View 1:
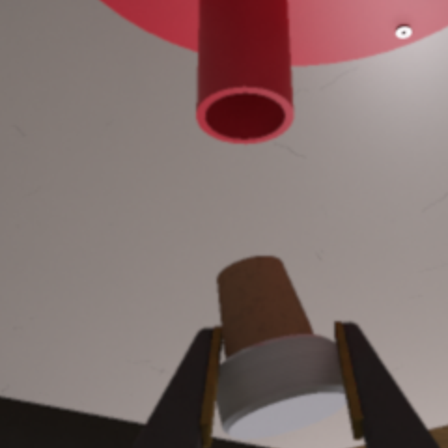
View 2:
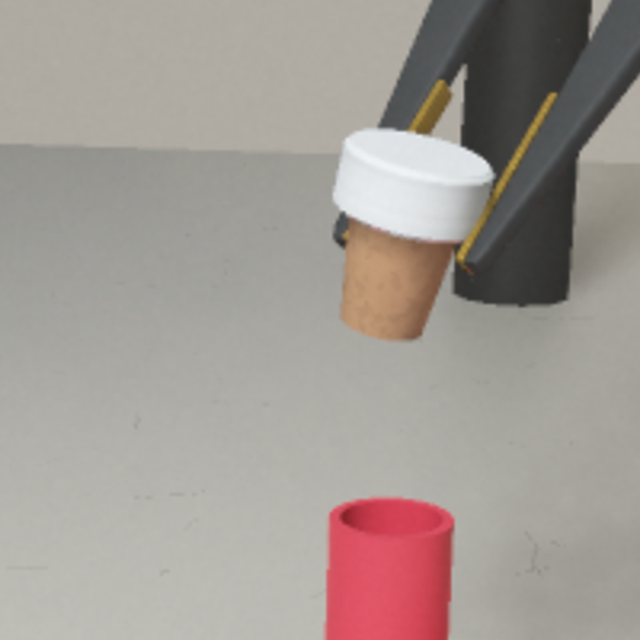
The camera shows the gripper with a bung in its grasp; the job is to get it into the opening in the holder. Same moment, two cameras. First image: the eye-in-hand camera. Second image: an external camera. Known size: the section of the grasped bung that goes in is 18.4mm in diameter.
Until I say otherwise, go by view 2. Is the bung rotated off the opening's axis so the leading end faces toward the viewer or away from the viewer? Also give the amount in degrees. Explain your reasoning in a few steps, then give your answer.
If it were straight, the bung would be seen about 77° from end-on
It's seen about 70° from end-on
Its back end leans 77 - 70 = 7° toward the viewer, so its leading end points away from the viewer
=> away, 7°

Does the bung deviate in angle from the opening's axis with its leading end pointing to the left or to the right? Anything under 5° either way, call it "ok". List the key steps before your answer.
Leading end at (381, 324)
30 mm back along its center line: (419, 160)
If it were straight, that would be at (387, 152)
The difference has a component of 31.8 px to the right
At about 5.93 px/mm, that's 31.8 / 5.93 = 5.4 mm
Its back end leans asin(5.4 / 30) = 10° that way, so its leading end points to the left
=> left

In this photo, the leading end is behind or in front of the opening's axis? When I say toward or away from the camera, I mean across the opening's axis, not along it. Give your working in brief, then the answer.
View 2: leading end at (381, 324), opening at (391, 517)
View 1: leading end at (250, 272), opening at (245, 117)
Let g be the gap along the axis, d the offset away from view 2's camera, and s the offset to the right in view 2
s ≈ -3.1 mm
In view 2 it looks 33.3 mm out along the axis: 0.94 g + 0.33 d = 33.3
In view 1 it looks 33.0 mm out along the axis: 0.81 g - 0.44 d - 0.38 s = 33.0
Solving: g = 36.9 mm, d = -4.3 mm
=> in front
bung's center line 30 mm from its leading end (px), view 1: (286, 409)
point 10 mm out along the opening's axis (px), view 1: (245, 153)
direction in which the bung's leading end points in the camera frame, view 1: [-0.27, -0.82, 0.51]
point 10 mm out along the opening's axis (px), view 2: (393, 464)
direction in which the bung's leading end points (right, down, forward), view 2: [-0.22, 0.91, 0.34]
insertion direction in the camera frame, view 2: [-0.04, 0.97, 0.22]
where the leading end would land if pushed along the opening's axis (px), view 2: (374, 525)
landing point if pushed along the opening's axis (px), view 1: (247, 130)
